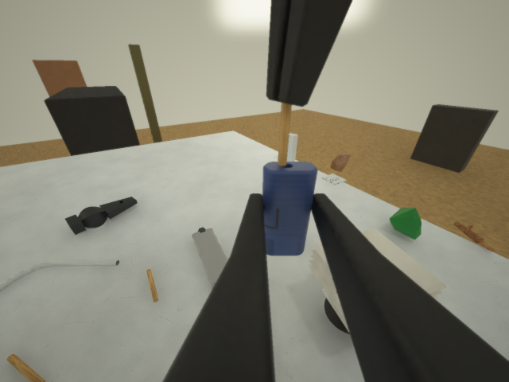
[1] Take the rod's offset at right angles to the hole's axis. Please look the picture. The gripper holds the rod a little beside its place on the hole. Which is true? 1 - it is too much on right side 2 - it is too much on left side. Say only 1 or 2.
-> 2
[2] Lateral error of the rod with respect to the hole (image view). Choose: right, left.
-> Left
